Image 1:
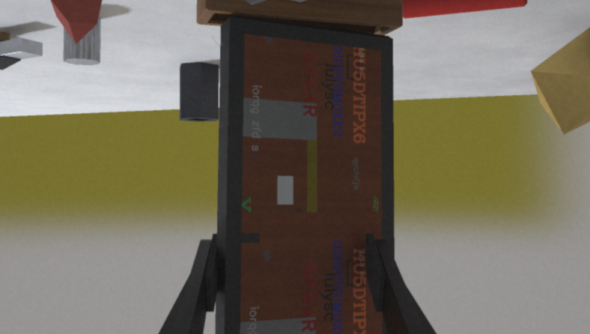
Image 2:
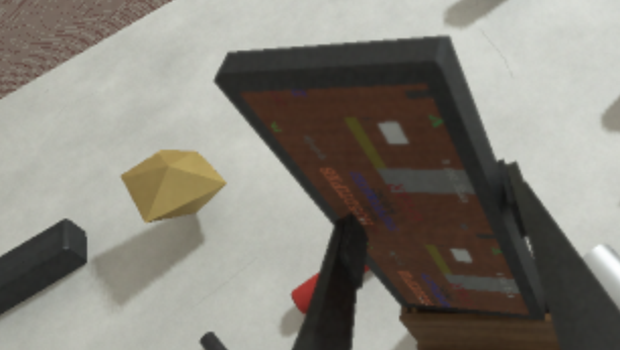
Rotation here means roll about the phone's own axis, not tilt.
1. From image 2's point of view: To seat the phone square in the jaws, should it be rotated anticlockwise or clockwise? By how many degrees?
Anticlockwise, 22 degrees

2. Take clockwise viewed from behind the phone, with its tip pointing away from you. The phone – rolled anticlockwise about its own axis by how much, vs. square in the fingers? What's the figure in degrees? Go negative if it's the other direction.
-22

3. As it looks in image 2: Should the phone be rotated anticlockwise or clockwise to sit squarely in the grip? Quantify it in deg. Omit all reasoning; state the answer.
Anticlockwise, 22 degrees
